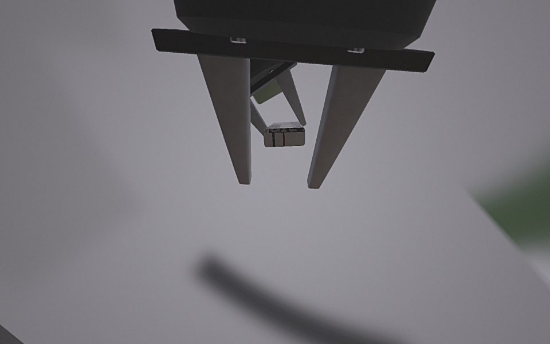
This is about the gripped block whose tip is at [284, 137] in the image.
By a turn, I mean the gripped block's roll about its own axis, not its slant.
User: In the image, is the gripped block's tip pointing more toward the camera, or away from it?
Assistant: Toward
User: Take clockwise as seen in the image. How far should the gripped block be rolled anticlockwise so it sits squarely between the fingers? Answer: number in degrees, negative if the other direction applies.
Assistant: 29
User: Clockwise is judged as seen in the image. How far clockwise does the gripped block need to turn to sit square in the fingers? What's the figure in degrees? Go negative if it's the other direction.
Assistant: -29
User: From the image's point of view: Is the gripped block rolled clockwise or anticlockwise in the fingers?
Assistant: Clockwise
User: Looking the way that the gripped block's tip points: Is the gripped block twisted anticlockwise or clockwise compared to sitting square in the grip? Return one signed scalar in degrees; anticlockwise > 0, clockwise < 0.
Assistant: 29
